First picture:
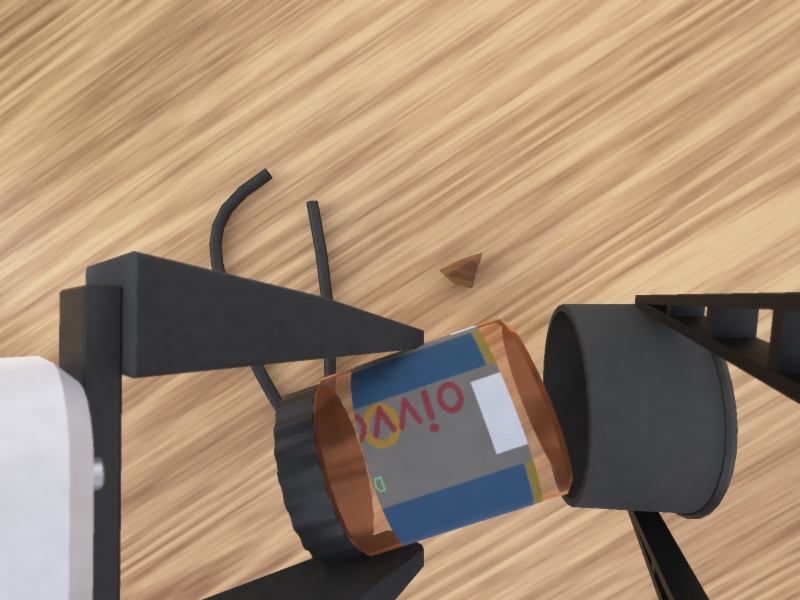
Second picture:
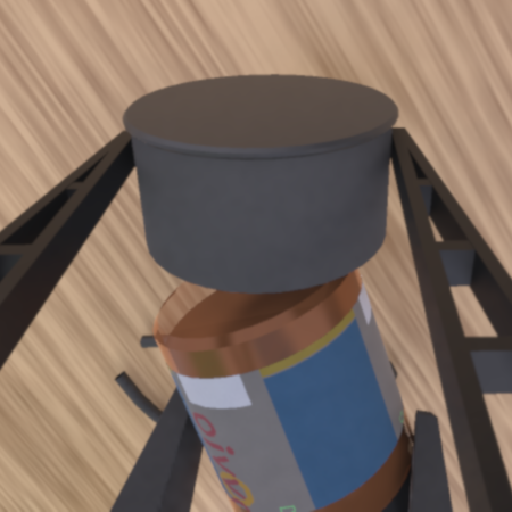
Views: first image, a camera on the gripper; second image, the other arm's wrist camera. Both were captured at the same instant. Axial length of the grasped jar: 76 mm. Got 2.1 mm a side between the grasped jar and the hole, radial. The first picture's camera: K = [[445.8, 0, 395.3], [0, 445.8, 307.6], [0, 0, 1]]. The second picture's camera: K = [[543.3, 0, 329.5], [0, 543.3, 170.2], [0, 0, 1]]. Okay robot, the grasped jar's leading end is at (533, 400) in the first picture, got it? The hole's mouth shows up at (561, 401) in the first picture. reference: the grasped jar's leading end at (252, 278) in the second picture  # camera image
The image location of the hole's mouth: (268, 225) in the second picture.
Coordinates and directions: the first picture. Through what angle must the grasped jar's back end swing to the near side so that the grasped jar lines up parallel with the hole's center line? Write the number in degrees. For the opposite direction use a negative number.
-0.2
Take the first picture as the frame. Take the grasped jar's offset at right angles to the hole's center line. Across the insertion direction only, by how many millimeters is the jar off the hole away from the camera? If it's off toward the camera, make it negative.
-10.8 mm
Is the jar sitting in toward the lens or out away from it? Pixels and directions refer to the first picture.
in
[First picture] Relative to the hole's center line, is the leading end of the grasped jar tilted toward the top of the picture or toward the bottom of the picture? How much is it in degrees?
up, 19.6°
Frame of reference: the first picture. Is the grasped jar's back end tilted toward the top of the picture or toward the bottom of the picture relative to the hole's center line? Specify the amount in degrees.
down, 19.6°
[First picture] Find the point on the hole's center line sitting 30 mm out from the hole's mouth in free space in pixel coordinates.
(471, 398)
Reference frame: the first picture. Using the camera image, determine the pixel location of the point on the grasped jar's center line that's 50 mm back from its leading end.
(385, 449)
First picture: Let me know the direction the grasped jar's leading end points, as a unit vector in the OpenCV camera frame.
[0.94, -0.33, -0.06]
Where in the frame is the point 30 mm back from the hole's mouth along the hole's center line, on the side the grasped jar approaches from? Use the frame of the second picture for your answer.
(272, 312)
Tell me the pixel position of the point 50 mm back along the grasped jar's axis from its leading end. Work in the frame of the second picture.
(309, 426)
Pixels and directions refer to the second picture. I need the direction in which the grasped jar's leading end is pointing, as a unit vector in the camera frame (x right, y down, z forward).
[-0.30, -0.92, -0.25]
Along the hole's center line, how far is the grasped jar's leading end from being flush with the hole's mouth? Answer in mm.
11.1 mm
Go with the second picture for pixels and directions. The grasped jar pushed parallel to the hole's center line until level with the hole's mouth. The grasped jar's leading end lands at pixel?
(250, 243)
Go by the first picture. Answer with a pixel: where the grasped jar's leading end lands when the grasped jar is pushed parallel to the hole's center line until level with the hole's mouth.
(569, 400)
